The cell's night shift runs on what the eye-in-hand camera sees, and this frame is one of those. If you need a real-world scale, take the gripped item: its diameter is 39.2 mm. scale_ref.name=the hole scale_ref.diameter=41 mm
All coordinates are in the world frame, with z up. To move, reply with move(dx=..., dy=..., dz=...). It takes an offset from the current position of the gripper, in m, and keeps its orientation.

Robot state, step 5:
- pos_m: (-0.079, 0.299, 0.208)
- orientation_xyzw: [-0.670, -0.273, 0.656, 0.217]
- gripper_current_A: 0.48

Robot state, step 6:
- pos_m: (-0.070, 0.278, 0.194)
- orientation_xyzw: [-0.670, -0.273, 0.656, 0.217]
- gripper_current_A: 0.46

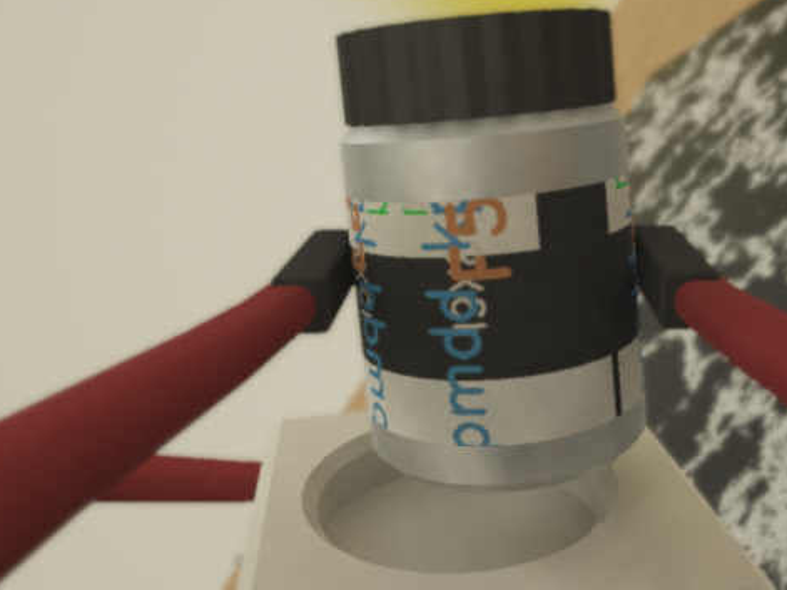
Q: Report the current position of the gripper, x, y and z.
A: (-0.070, 0.278, 0.194)
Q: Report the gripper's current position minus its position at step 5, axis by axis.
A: (0.009, -0.021, -0.014)
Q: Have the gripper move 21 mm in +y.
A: move(dx=0.000, dy=0.021, dz=0.000)
